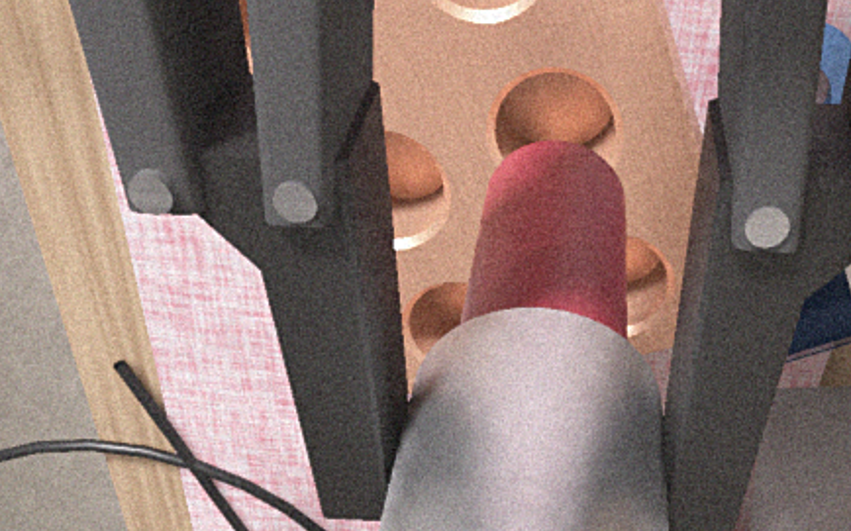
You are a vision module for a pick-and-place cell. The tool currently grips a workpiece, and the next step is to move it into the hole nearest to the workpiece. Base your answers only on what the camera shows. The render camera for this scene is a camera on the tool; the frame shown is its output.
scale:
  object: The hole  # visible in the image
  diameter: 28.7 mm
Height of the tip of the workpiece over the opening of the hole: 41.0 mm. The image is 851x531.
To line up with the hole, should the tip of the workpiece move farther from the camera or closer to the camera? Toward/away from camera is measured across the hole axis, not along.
Farther

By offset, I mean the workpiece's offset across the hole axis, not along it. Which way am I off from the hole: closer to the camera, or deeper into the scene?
Closer to the camera.
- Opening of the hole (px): (554, 135)
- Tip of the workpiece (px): (555, 206)
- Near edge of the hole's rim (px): (560, 76)
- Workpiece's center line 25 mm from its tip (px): (549, 274)
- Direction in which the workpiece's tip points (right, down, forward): [0.04, -0.68, 0.73]
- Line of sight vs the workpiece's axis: 29°
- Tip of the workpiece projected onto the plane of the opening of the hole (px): (563, 118)
